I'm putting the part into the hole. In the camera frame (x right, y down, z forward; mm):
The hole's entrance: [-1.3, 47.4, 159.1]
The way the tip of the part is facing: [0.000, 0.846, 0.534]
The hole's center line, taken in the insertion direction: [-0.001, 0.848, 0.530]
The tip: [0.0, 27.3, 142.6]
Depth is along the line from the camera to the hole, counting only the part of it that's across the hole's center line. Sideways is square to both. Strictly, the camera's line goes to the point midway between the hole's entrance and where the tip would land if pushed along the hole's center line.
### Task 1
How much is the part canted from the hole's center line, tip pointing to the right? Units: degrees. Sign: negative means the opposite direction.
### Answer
0
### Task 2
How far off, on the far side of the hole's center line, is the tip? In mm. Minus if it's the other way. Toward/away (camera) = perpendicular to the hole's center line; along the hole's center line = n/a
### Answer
-3
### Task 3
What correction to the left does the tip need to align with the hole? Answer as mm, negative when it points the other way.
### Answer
+1
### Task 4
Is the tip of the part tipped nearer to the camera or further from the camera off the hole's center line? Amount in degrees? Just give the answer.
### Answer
0°
